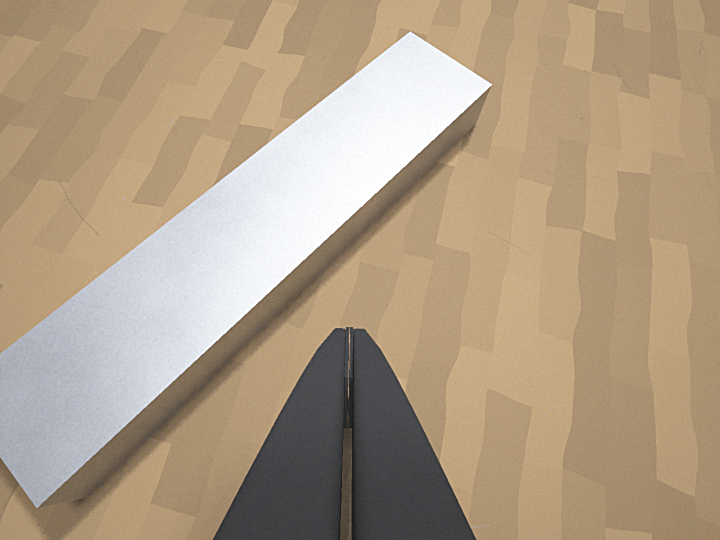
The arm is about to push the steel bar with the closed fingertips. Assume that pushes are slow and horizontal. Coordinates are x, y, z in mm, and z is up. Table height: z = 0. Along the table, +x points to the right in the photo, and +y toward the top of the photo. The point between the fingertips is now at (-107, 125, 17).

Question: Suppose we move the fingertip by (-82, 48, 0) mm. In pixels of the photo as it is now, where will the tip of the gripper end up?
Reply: (110, 208)

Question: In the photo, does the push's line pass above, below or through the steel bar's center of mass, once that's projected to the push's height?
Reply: Below it

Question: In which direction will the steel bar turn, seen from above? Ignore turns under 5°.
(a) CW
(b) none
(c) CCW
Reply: a
